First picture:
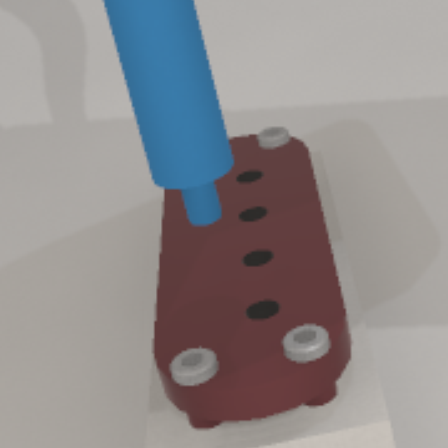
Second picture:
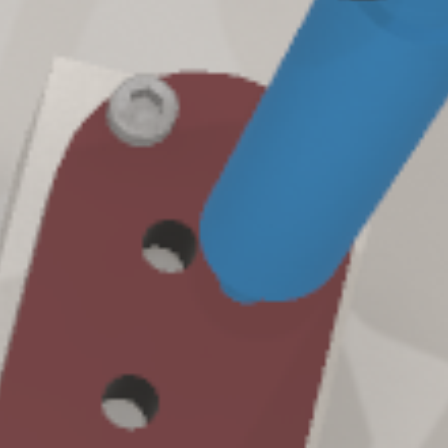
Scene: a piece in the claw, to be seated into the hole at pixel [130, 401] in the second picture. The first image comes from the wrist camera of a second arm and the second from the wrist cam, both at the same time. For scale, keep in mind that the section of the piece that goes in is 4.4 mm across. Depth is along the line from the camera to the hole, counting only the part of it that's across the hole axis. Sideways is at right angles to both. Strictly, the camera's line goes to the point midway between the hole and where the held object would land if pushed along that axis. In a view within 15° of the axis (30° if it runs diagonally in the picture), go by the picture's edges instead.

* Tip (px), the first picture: (205, 217)
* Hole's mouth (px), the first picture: (257, 258)
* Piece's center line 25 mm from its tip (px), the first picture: (157, 33)
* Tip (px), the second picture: (246, 277)
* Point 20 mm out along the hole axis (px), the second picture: (191, 288)
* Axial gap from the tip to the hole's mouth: 11.1 mm
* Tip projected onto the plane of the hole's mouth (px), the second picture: (209, 340)
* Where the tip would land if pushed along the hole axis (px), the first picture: (224, 289)
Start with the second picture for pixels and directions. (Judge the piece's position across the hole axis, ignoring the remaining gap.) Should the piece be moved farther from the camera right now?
No
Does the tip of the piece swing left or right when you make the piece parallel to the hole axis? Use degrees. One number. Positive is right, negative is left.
0.0
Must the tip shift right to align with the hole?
No
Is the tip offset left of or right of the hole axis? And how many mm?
Right, 3.0 mm
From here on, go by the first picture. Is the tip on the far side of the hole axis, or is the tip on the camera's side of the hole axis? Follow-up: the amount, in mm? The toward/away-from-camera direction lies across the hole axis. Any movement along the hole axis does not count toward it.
Camera's side, 6.3 mm
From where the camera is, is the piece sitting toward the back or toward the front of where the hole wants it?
front
